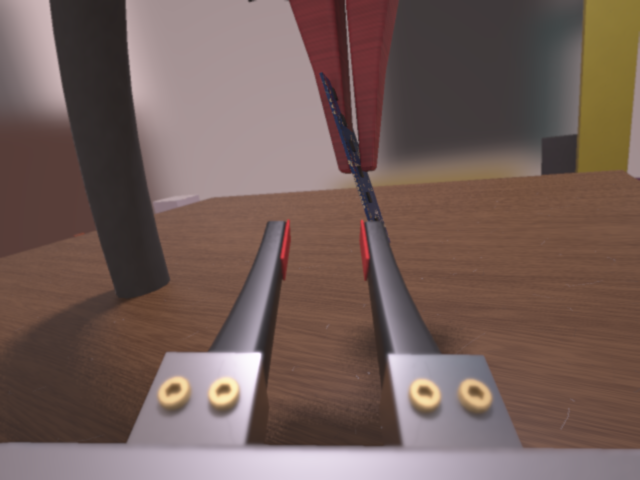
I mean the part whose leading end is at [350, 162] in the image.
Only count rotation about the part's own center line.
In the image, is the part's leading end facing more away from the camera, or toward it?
Toward

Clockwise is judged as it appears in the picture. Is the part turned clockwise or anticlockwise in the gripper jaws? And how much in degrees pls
14 degrees anticlockwise

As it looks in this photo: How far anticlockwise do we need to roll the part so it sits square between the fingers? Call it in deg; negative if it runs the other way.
-14
